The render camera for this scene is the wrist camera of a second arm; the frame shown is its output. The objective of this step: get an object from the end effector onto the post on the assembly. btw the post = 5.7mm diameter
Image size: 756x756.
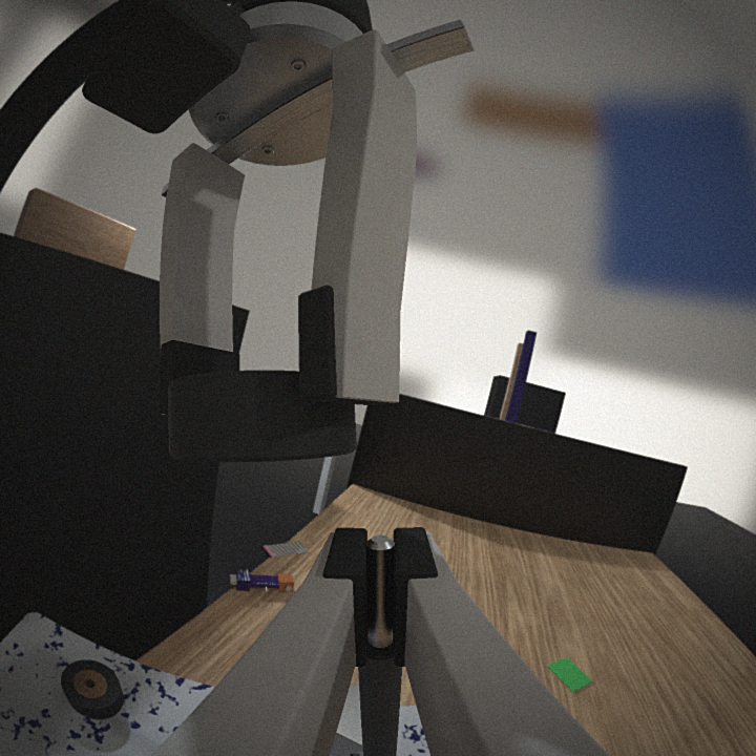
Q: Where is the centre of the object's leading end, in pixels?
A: [263, 454]
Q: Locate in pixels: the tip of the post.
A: [380, 538]
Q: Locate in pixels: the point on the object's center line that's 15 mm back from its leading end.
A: [261, 391]
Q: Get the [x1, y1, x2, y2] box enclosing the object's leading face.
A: [170, 448, 356, 462]
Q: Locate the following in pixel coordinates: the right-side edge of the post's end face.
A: [389, 538]
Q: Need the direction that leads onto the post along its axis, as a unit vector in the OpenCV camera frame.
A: [0.01, 1.00, 0.02]
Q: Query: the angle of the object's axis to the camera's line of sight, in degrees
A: 86.6 degrees
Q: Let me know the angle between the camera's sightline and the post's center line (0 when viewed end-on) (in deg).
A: 62.3 degrees
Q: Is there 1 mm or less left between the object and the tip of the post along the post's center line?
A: No
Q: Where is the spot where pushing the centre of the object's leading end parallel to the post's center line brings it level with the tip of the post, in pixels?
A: [267, 509]
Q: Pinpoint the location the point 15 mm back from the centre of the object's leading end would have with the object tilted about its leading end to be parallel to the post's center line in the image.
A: [260, 390]
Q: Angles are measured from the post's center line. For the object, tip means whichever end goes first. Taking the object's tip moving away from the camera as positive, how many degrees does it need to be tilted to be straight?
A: 10.0°
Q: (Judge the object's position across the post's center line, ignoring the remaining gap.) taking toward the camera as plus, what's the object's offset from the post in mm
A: -18 mm
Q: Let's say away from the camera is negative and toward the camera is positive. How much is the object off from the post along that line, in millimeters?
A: -18 mm
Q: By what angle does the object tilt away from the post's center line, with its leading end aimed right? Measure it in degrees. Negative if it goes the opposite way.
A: 1.1
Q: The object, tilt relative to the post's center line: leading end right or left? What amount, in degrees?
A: Right, 1.1 degrees
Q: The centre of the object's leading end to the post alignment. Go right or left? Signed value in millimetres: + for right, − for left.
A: 24
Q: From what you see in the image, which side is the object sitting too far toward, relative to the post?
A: The left
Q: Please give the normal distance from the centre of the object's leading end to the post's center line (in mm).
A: 30 mm
